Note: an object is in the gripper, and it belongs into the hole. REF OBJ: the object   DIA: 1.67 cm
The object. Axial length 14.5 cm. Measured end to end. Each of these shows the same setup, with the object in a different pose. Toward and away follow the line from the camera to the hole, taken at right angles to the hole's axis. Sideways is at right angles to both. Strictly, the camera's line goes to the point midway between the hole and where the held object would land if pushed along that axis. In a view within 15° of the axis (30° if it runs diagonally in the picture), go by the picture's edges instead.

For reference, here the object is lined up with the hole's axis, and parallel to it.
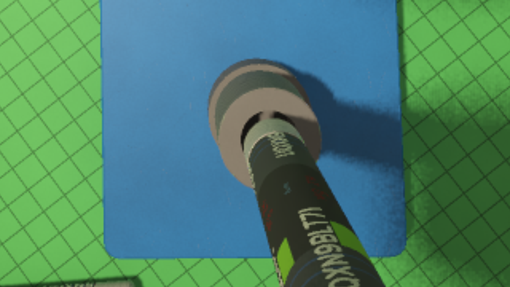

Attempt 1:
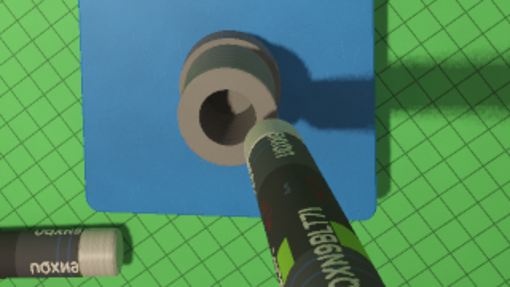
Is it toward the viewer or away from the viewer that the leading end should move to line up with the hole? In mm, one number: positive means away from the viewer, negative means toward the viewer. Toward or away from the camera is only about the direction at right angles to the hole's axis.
-4

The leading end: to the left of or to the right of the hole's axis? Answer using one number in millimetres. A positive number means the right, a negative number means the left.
13

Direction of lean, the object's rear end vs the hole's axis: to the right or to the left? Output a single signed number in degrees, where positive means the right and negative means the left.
5.2

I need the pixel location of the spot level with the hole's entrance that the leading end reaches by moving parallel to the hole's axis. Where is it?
[271, 132]

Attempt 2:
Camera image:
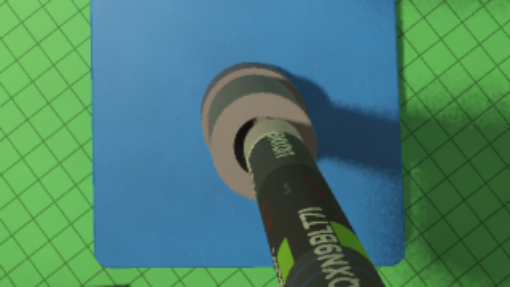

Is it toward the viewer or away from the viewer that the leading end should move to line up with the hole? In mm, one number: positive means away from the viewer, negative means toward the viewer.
-1

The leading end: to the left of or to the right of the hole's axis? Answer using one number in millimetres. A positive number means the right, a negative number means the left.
2

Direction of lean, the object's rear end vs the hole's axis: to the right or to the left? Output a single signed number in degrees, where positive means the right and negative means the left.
0.0

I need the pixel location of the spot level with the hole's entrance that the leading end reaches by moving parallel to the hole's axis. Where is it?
[273, 147]
